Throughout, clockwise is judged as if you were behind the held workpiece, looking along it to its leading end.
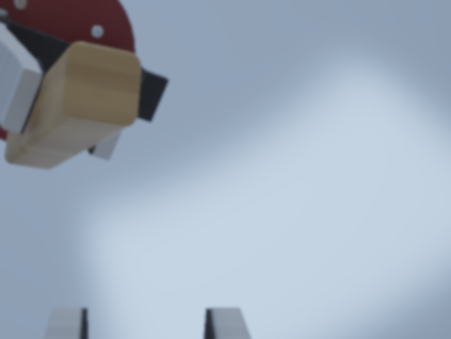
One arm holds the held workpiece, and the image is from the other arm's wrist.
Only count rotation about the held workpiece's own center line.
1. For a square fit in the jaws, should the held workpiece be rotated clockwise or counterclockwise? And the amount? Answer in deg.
7 degrees counterclockwise
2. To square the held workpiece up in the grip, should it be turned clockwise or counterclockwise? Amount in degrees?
7 degrees counterclockwise
